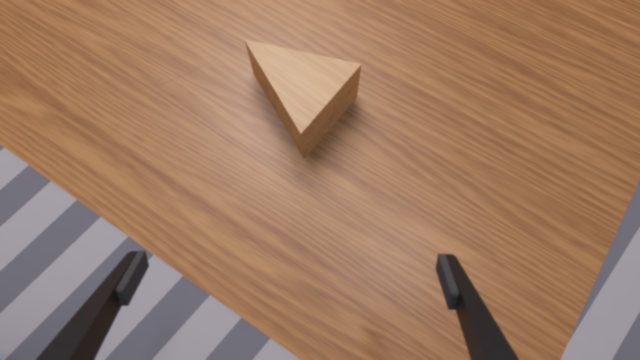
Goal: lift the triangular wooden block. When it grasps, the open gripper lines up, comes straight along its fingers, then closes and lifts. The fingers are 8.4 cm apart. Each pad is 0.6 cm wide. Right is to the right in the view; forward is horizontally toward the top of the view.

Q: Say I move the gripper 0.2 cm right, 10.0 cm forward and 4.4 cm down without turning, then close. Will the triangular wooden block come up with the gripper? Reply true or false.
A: false

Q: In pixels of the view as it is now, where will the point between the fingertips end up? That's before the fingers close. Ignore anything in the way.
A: (307, 59)

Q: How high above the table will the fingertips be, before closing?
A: 3.9 cm

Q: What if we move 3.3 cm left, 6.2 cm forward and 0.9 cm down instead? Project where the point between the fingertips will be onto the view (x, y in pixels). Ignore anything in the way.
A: (207, 90)
